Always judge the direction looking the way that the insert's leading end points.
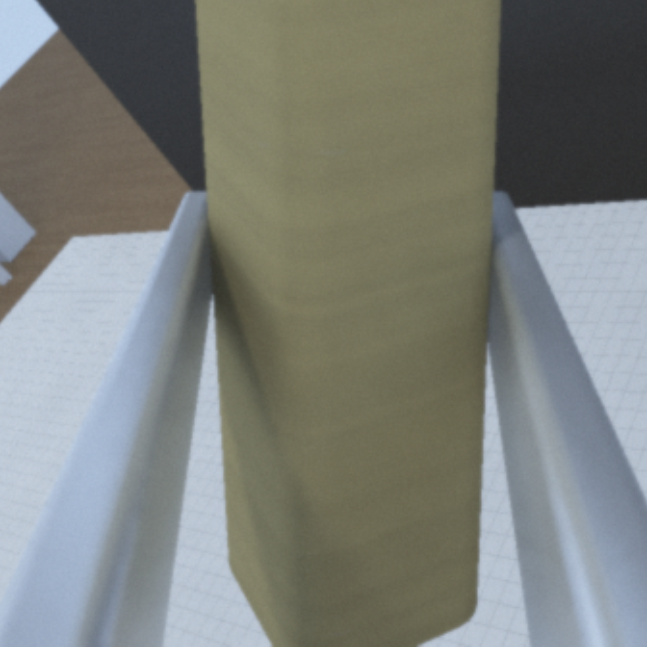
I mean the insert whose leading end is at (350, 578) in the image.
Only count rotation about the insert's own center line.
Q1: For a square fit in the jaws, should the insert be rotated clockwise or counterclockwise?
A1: Clockwise
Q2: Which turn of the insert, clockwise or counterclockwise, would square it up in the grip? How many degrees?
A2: Clockwise, 27.2 deg
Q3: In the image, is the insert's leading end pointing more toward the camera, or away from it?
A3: Away
